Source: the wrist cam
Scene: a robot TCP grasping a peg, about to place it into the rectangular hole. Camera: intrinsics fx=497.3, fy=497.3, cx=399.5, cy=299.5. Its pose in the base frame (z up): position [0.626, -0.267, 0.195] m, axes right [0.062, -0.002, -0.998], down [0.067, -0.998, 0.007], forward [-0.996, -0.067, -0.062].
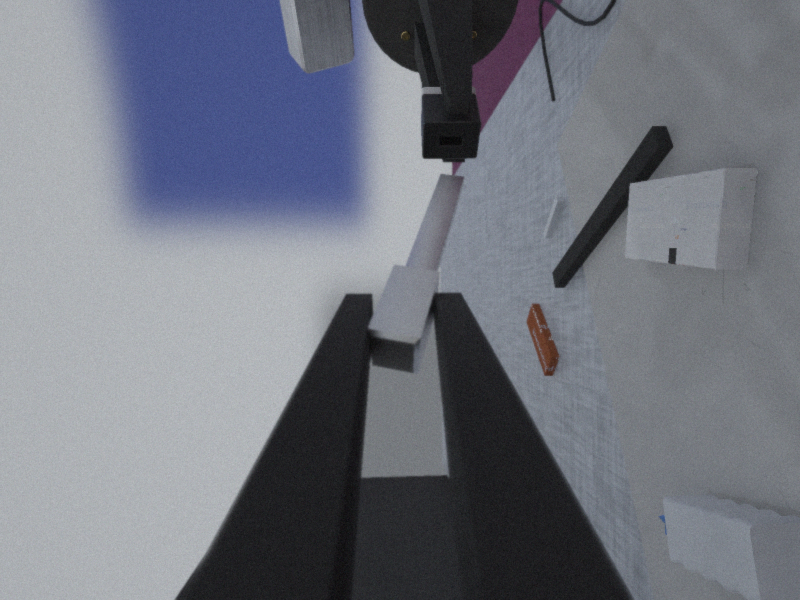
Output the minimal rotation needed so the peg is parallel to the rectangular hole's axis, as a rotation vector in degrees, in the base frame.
[11, 9, -10]
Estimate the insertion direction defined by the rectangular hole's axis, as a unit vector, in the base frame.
[-0.66, 0.75, -0.04]
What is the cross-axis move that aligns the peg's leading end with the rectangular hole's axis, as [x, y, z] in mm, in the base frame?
[-0.7, -0.7, -1.3]
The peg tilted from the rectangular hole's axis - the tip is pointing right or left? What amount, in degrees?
Right, 12°
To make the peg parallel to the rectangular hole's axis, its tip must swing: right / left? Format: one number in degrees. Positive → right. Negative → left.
-12
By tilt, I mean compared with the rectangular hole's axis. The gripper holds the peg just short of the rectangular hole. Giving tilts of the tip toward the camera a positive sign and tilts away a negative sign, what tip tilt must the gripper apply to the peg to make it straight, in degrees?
+13°
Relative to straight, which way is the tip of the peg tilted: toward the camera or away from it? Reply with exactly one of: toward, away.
away
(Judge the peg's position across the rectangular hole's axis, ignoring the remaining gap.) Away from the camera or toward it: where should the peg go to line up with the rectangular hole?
Away from it
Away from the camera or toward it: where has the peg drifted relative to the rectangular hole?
Toward it
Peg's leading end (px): (452, 179)
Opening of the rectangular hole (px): (450, 141)
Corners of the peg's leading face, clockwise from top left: (440, 173), (464, 176), (463, 186), (439, 183)
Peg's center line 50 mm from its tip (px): (421, 269)
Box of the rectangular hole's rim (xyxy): [439, 136, 463, 145]
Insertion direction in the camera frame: [0.00, -0.79, 0.61]
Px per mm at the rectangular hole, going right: 2.8
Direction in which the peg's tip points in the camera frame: [0.23, -0.64, 0.73]
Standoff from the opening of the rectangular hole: 23.0 mm
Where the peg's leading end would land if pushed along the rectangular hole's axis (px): (447, 138)
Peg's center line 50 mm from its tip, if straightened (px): (464, 297)
